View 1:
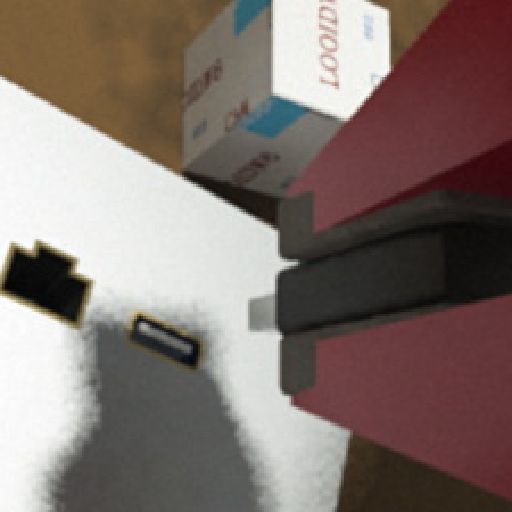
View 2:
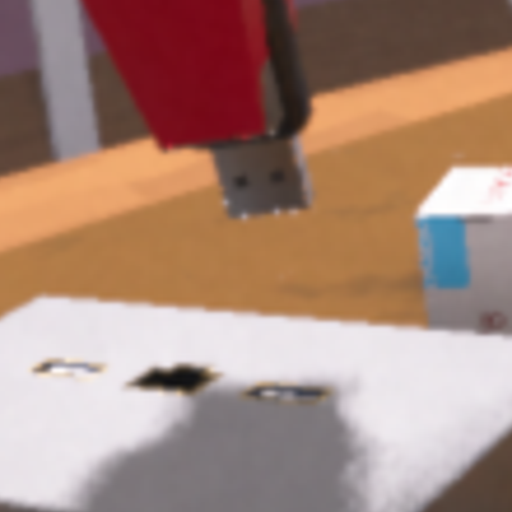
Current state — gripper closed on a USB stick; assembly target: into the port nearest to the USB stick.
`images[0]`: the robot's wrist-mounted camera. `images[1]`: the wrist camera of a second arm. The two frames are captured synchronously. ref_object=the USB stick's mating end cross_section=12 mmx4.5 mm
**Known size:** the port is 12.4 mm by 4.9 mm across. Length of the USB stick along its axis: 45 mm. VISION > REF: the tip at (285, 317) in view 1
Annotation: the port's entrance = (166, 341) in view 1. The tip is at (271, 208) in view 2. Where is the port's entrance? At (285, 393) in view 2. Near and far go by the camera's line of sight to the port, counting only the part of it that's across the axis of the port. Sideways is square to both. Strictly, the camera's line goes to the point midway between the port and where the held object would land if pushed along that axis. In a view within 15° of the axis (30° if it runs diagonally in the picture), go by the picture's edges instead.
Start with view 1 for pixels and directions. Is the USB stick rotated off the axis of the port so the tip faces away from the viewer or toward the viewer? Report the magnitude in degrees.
away, 8 deg

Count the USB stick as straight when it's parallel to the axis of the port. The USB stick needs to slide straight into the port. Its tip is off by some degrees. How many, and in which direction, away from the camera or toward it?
8 degrees, away from the camera.
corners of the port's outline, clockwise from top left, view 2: (242, 395), (260, 383), (329, 390), (312, 403)
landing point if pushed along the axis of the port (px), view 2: (298, 403)
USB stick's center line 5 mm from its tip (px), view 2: (263, 176)
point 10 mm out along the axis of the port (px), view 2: (276, 330)

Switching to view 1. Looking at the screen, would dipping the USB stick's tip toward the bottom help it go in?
Yes

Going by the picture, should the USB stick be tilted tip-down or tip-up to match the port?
tip-down
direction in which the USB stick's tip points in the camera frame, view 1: [-0.52, 0.01, 0.85]
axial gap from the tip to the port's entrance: 30 mm
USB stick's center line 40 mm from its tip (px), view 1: (472, 274)

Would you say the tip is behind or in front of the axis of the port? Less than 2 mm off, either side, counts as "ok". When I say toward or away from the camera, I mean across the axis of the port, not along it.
ok
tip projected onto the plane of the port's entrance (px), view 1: (184, 368)

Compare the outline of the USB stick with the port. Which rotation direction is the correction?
Clockwise

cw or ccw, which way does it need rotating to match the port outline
cw
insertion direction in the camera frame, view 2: [0.09, 0.93, 0.34]
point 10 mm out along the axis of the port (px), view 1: (196, 325)
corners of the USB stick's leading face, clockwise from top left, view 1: (247, 298), (322, 304), (322, 336), (247, 331)
